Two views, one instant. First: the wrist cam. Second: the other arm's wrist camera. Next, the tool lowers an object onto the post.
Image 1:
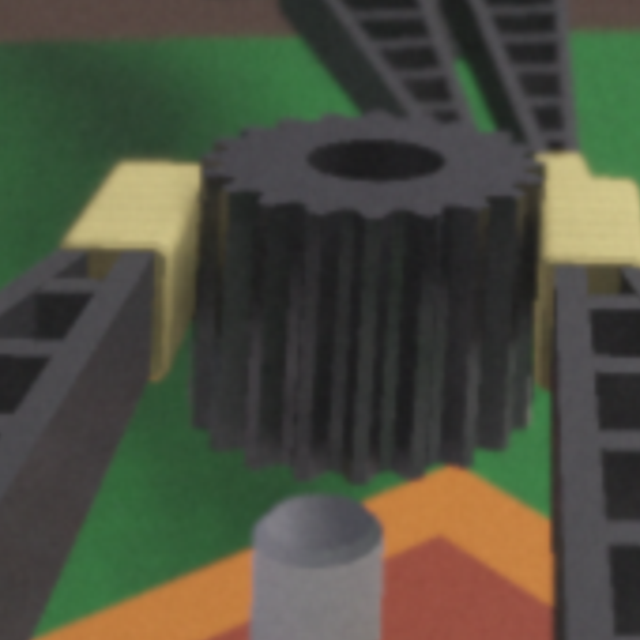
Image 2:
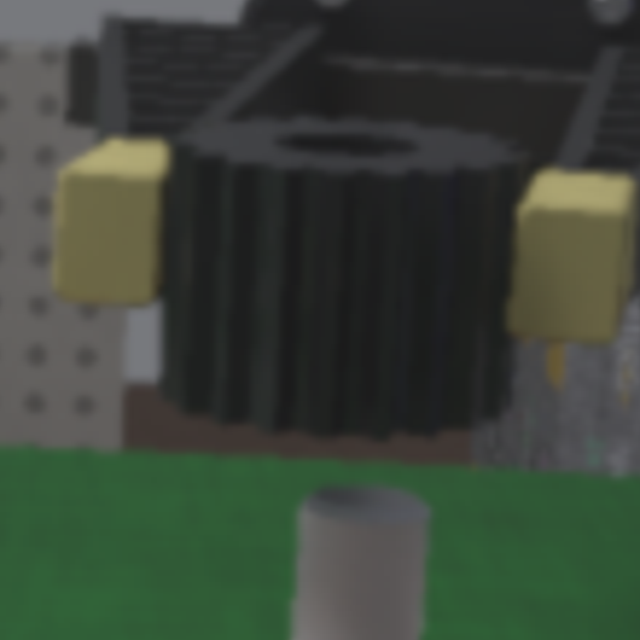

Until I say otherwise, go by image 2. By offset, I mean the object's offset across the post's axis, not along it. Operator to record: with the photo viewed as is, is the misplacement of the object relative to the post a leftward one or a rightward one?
Leftward
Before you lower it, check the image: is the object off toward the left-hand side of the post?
Yes
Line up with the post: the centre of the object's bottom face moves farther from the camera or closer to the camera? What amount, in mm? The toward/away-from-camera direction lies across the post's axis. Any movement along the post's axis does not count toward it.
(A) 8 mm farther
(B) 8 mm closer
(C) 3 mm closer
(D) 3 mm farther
D
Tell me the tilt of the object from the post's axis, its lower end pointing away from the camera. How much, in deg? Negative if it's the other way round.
2
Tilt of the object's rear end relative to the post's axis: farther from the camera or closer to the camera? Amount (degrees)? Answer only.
Closer, 2°
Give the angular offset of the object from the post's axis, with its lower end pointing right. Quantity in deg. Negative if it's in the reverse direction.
1
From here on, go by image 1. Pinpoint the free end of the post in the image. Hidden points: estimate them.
(319, 521)
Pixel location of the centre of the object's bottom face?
(362, 402)
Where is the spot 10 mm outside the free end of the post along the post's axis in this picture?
(323, 415)
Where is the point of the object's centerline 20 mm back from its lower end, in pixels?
(374, 190)
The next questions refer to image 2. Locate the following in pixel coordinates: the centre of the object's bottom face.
(333, 397)
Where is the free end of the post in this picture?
(366, 496)
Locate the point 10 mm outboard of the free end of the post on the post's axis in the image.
(373, 389)
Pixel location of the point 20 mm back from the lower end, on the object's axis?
(345, 177)
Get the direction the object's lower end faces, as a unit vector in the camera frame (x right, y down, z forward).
[-0.03, 0.96, 0.28]
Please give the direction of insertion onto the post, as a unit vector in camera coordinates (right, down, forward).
[-0.05, 0.97, 0.25]
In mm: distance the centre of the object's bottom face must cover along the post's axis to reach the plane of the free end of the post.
10 mm
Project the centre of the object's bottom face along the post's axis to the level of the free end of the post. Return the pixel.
(326, 501)
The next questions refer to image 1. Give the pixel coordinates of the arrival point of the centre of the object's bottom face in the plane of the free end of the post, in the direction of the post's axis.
(358, 502)
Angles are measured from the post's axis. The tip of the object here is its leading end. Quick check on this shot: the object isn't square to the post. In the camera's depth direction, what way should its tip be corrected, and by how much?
Away from the camera, 2°
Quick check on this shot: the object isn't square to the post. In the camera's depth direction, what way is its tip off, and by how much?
Toward the camera, 2°
